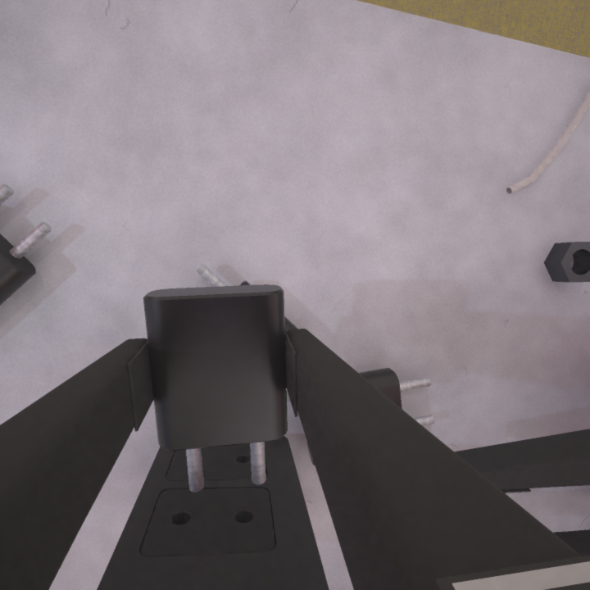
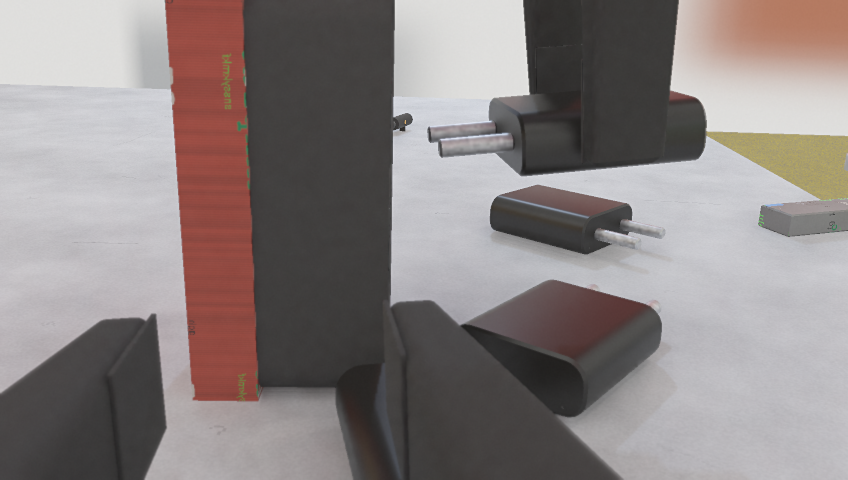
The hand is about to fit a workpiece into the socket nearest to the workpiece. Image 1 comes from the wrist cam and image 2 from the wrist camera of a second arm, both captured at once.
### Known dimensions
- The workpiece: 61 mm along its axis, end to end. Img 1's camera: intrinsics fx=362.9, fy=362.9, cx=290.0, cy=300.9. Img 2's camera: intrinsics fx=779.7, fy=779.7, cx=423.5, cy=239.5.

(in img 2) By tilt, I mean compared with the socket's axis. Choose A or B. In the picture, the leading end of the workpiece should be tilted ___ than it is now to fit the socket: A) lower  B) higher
B

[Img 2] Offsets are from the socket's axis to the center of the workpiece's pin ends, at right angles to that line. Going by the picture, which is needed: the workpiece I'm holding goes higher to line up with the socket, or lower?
higher

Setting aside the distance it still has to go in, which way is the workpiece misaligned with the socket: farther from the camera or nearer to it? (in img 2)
Nearer

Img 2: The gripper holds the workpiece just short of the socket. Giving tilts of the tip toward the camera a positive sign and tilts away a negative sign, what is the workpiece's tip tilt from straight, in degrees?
+5.0°

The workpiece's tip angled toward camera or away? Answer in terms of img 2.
toward

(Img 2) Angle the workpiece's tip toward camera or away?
away
